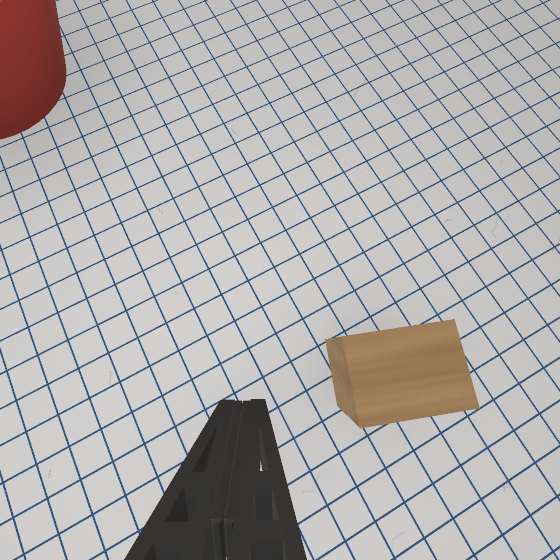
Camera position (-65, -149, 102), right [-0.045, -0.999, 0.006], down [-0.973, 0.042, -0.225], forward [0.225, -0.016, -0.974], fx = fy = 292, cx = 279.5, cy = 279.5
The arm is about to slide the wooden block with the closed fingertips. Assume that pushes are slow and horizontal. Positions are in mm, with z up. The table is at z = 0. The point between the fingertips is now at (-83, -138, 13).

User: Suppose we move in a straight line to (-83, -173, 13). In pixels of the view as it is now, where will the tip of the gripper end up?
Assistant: (365, 409)

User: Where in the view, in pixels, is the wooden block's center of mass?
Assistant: (388, 367)

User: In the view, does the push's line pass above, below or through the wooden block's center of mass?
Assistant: Below it

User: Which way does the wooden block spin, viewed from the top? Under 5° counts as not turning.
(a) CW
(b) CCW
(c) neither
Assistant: b
